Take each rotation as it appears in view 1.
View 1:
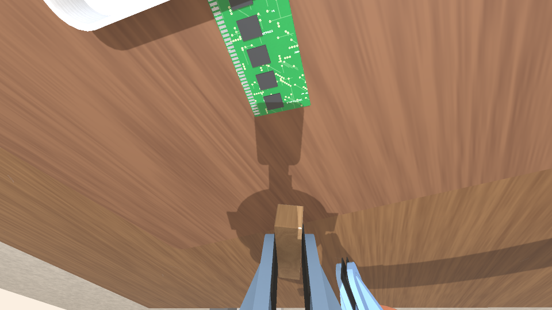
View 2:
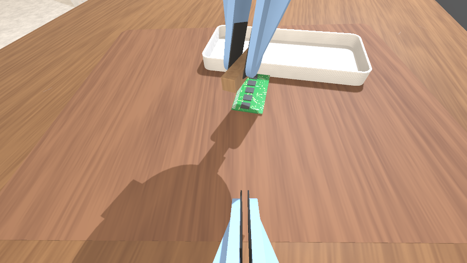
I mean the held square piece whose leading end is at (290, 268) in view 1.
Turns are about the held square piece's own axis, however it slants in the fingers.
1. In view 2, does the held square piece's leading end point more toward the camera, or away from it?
toward
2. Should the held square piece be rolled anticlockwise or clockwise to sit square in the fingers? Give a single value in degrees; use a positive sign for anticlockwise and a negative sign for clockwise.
6
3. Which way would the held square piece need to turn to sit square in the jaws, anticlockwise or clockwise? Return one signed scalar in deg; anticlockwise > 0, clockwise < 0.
6
